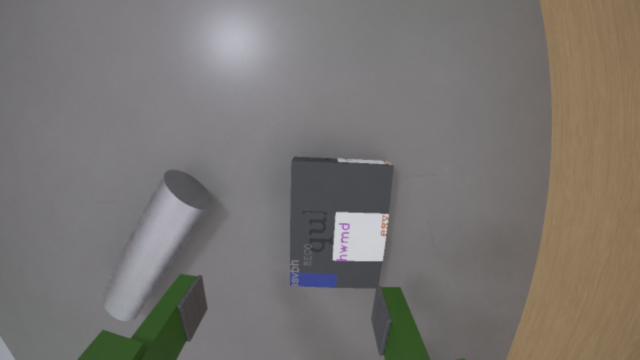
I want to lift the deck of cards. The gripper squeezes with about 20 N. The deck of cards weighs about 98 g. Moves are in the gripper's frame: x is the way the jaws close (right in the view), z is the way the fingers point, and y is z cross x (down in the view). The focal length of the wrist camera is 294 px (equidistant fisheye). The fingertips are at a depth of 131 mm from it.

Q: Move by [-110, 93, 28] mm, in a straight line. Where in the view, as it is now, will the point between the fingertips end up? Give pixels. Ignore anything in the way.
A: [156, 353]

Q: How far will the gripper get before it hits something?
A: All the way

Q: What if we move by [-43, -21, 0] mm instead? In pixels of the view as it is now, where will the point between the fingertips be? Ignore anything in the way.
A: [195, 254]

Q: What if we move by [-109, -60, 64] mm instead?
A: [145, 151]
